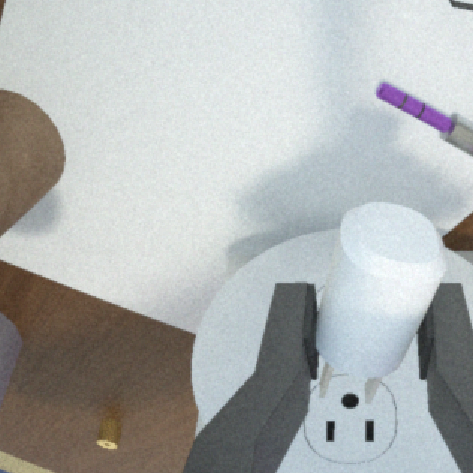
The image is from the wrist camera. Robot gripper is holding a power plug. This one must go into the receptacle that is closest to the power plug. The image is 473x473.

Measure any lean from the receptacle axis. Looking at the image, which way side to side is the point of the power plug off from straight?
Left

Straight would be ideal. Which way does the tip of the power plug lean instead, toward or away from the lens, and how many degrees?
Toward the lens, 6°

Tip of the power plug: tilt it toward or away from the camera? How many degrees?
Away, 6°
